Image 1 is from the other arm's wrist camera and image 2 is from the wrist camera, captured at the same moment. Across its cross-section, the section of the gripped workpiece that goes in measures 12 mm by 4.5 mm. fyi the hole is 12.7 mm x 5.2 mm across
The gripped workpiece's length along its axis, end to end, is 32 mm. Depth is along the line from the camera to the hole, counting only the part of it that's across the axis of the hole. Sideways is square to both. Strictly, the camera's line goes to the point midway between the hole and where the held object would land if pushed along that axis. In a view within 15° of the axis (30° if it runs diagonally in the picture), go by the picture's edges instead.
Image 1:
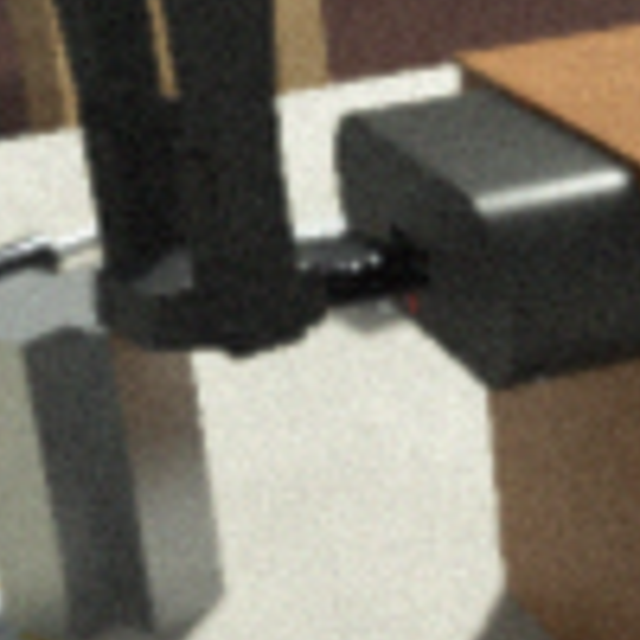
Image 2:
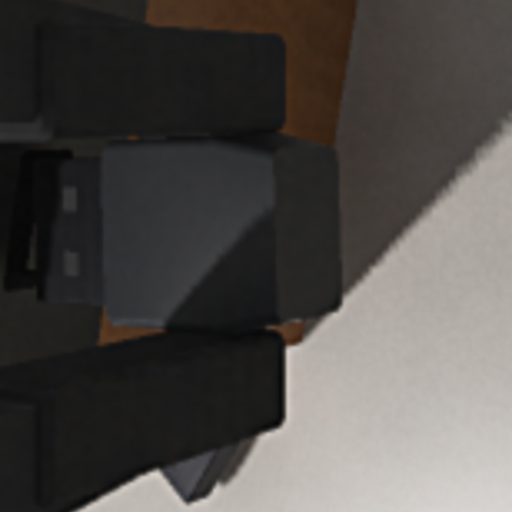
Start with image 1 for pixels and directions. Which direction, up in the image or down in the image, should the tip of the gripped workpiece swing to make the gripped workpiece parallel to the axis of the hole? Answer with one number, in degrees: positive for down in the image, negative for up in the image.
0
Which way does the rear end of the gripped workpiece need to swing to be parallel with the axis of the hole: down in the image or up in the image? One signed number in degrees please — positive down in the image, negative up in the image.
0
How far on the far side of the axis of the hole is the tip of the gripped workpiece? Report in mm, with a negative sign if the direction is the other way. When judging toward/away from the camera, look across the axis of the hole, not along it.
0
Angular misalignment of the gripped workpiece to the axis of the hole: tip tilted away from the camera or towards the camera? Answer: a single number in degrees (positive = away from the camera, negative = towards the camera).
16
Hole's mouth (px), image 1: (410, 257)
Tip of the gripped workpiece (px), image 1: (384, 260)
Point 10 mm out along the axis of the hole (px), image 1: (323, 274)
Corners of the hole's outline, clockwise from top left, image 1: (388, 219), (427, 250), (432, 296), (393, 263)
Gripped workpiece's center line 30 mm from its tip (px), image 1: (137, 308)
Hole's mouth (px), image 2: (38, 219)
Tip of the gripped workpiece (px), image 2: (57, 228)
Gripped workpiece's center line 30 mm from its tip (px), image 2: (291, 231)
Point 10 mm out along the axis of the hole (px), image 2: (113, 250)
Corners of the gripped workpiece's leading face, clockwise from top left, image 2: (31, 160), (79, 158), (82, 294), (34, 301)
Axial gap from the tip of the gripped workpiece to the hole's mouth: 3 mm
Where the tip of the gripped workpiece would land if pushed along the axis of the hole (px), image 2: (36, 219)
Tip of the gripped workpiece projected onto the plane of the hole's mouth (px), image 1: (410, 255)
